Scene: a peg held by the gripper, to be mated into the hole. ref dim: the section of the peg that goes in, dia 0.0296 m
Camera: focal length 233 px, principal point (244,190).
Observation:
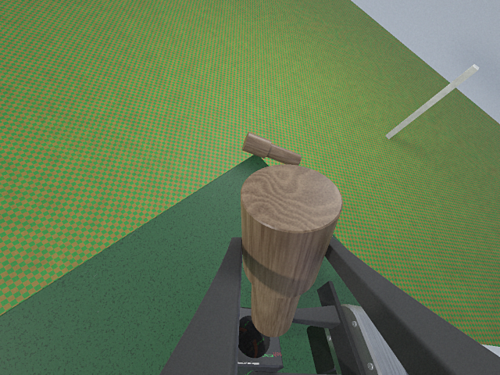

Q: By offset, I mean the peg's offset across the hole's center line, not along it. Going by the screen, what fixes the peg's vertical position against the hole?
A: Bring it lower
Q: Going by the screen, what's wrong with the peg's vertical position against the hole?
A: It's high
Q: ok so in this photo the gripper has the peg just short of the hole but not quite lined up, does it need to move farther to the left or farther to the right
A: farther to the left
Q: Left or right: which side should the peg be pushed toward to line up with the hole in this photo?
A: left
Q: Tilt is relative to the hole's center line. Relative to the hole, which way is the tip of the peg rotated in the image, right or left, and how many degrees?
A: Right, 21 degrees
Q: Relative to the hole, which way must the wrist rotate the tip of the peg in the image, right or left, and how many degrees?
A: Left, 21 degrees
